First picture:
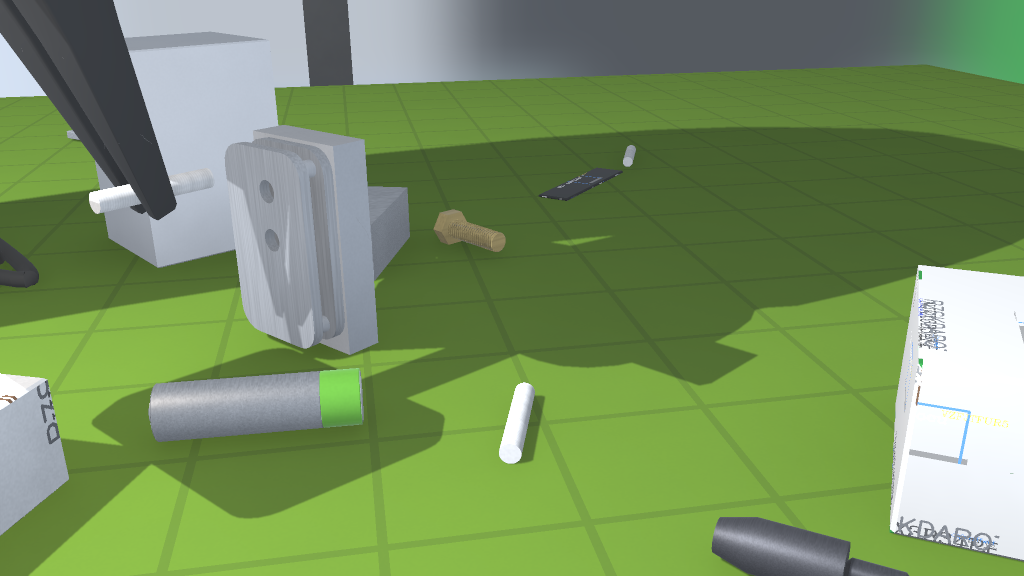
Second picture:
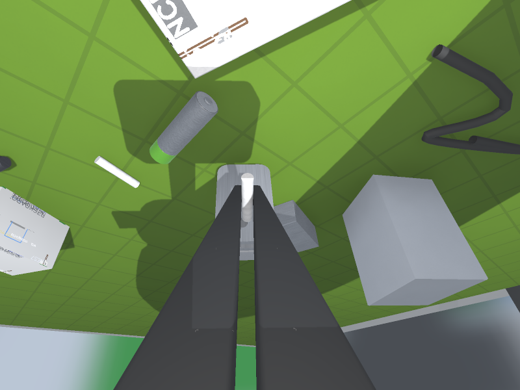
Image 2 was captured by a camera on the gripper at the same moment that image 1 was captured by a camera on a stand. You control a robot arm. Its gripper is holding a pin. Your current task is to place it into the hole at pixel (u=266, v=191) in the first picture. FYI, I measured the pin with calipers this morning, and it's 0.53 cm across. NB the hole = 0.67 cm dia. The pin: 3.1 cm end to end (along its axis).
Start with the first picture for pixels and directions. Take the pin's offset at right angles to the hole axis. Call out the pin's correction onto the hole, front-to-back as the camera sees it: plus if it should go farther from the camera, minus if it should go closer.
-0.8 mm
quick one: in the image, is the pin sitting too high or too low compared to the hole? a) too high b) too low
a
